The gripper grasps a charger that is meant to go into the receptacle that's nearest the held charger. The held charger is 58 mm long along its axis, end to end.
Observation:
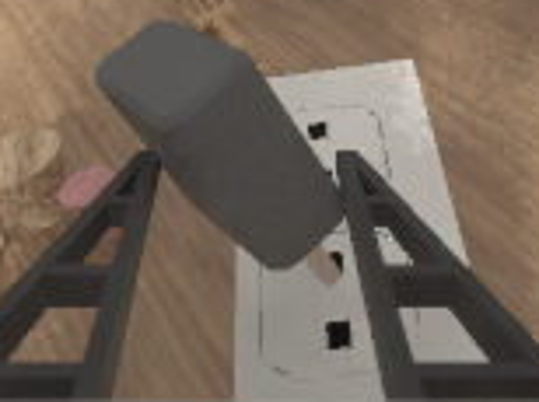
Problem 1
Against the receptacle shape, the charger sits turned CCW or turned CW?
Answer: CCW
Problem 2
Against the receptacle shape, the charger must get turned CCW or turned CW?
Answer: CW
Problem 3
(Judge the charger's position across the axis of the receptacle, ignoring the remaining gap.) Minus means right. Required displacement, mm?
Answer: -5.5 mm
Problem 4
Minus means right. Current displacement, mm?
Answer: 5.5 mm
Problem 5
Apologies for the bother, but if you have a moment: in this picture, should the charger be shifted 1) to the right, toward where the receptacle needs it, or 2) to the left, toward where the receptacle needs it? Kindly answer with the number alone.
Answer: 1
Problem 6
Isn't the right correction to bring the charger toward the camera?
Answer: Yes
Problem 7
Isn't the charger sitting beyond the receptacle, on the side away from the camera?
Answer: Yes
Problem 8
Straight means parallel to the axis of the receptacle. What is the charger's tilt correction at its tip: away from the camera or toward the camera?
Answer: The tip needs 4° away from the camera.
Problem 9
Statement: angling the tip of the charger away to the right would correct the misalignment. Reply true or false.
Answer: false
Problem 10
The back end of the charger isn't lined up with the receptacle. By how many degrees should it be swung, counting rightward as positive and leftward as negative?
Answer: +21°
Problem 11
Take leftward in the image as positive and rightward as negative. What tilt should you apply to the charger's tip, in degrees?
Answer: 21°
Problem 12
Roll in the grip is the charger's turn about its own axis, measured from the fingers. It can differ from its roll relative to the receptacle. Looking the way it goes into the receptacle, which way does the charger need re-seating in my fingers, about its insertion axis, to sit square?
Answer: Clockwise
